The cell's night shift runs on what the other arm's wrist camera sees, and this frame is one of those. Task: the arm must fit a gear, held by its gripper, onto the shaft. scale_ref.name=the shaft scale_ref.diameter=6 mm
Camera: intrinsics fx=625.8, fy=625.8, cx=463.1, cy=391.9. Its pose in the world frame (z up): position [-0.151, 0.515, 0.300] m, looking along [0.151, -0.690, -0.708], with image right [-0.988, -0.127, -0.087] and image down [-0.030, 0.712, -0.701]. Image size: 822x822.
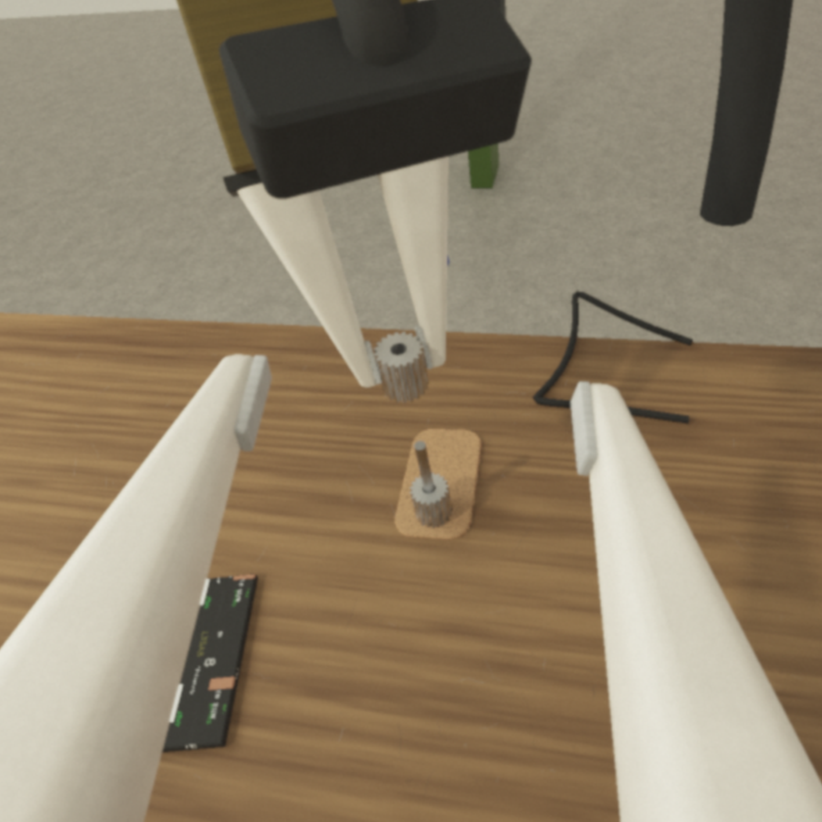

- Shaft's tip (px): (419, 445)
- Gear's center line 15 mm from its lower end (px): (401, 362)
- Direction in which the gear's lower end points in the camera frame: [0.06, 0.66, 0.75]
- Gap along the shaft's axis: 0.0411 m
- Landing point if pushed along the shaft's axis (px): (418, 443)
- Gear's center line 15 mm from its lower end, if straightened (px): (400, 361)

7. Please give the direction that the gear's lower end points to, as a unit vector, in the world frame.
[0.03, -0.06, -1.00]

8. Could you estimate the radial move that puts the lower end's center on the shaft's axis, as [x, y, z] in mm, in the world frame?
[-1.0, 0.9, 0.0]

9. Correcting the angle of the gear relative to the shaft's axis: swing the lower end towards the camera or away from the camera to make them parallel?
Towards

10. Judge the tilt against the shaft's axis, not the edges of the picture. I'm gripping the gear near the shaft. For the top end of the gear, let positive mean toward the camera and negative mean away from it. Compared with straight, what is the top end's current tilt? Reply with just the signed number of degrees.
4

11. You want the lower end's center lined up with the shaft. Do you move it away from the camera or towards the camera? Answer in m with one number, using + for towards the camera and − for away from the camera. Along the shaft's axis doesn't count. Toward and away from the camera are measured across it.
+0.0012
